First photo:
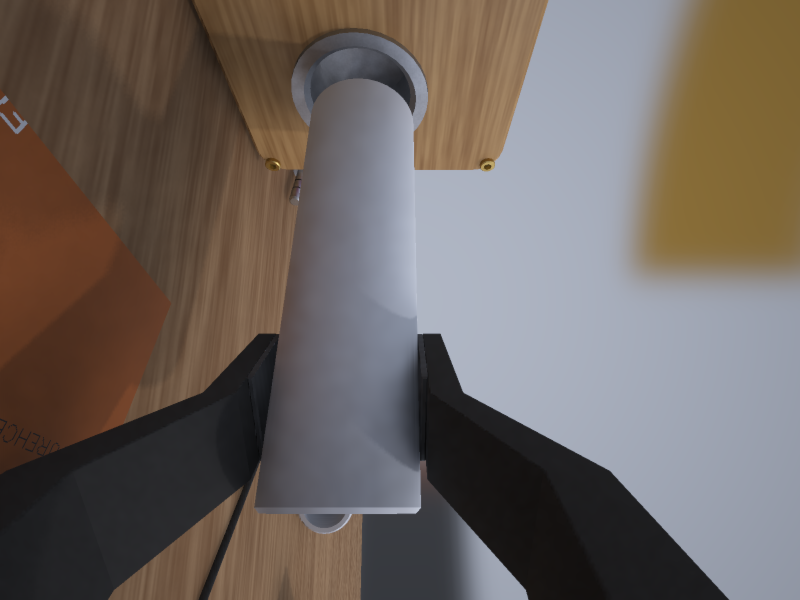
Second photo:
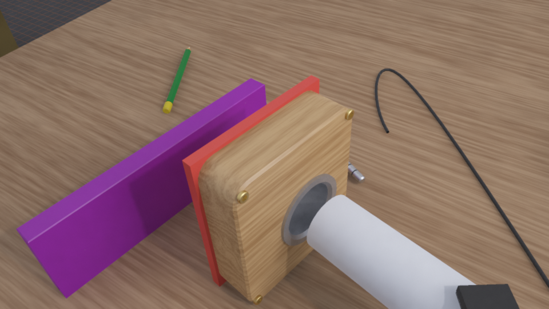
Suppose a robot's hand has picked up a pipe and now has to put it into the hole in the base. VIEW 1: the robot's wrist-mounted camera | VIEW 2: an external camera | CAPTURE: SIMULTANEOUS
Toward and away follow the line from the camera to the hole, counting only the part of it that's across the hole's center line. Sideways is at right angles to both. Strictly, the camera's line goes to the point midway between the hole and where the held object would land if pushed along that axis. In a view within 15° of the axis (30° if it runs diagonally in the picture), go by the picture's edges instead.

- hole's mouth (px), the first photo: (360, 100)
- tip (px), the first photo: (362, 125)
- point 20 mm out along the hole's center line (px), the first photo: (358, 142)
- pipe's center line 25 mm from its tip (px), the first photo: (359, 180)
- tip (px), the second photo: (327, 220)
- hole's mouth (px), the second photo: (311, 211)
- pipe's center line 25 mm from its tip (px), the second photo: (362, 246)
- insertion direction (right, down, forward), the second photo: [-0.71, -0.44, 0.54]
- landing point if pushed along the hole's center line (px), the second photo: (311, 209)
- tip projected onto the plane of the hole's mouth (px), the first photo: (364, 100)
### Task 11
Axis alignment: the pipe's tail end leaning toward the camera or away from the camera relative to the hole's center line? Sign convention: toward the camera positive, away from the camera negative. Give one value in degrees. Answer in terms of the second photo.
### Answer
2
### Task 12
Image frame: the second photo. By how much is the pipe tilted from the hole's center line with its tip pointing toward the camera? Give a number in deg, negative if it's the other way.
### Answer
-2
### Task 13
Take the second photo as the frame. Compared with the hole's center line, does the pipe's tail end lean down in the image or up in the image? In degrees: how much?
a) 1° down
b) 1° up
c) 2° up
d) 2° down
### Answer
d
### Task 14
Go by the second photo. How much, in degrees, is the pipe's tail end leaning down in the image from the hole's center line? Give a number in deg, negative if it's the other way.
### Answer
2
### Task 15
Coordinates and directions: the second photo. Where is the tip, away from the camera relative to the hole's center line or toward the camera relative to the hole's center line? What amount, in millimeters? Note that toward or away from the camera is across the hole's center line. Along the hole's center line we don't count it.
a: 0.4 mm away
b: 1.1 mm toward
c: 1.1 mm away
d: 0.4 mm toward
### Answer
b
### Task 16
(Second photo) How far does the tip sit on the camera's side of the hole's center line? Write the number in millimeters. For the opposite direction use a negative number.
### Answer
1.1
